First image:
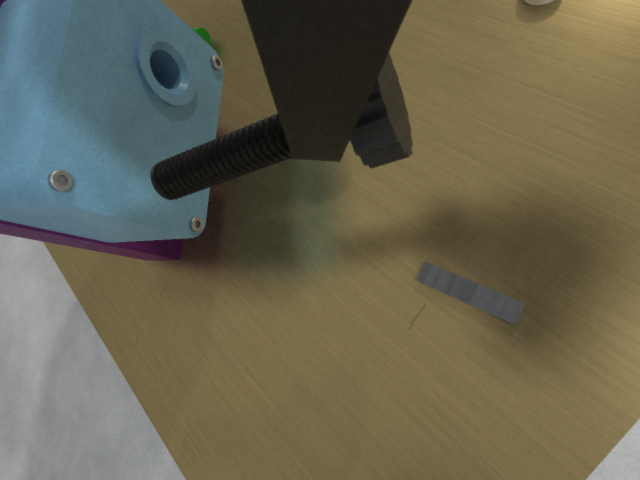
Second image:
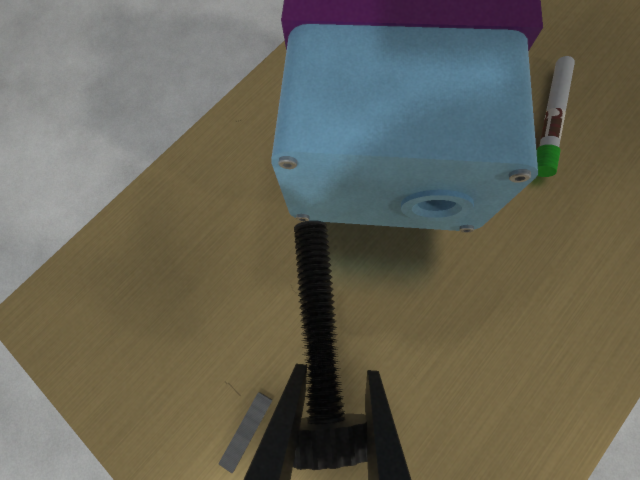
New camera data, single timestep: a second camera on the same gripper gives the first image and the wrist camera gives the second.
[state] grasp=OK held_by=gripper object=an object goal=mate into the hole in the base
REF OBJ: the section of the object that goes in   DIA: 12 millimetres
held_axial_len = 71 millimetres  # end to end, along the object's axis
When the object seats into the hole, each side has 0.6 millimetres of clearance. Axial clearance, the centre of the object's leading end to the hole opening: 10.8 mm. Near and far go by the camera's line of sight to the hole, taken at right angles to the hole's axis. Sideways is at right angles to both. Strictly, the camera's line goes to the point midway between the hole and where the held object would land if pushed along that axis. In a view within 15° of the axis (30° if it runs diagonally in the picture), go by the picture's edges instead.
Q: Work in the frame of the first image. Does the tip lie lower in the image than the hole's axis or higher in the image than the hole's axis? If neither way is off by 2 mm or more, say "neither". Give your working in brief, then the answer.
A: Tip at (165, 181), hole at (170, 68)
Gap along the axis ≈ 10.8 mm
Pushed straight in, it lands at (141, 185)
Its miss has a component of 106.8 px down in the image
Scale that way ≈ 3.28 px/mm
Offset = 106.8 / 3.28 = 32.6 mm
Answer: Lower
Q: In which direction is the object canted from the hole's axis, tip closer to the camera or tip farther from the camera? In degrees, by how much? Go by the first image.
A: 6 deg closer
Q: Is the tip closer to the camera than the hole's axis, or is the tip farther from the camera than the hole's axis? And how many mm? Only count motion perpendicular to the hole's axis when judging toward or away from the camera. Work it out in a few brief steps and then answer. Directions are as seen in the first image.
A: The first image: tip at (165, 181), hole at (170, 68)
The second image: tip at (310, 225), hole at (436, 209)
Let g be the gap along the axis, d the offset away from the first image's camera, and s the offset downward in the first image
s ≈ 32.5 mm
In the first image it looks -15.1 mm out along the axis: 0.74 g + 0.67 d - 0.1 s = -15.1
In the second image it looks 4.9 mm out along the axis: 0.93 g + 0.34 d + 0.15 s = 4.9
Solving: g = 10.9 mm, d = -29.7 mm
Answer: 29.7 mm closer
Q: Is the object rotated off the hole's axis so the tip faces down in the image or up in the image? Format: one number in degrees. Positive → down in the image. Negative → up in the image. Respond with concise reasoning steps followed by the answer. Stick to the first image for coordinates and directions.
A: Tip at (165, 181)
50 mm back along its center line: (310, 125)
If it were straight, that would be at (311, 159)
The difference has a component of 29.9 px up in the image
At about 4.19 px/mm, that's 29.9 / 4.19 = 7.1 mm
Its tail end leans asin(7.1 / 50) = 8° that way, so its tip points down in the image
Answer: 8
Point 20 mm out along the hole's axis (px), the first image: (214, 53)
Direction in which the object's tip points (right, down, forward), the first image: [-0.88, 0.21, 0.42]
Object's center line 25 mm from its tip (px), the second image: (316, 297)
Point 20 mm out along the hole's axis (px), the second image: (436, 263)
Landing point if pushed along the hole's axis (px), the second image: (313, 197)
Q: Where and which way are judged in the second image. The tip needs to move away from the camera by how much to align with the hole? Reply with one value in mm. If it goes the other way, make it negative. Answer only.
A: 6.7
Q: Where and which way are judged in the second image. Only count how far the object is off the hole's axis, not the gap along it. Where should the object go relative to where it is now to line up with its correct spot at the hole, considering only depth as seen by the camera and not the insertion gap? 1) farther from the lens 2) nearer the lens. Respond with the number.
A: 1
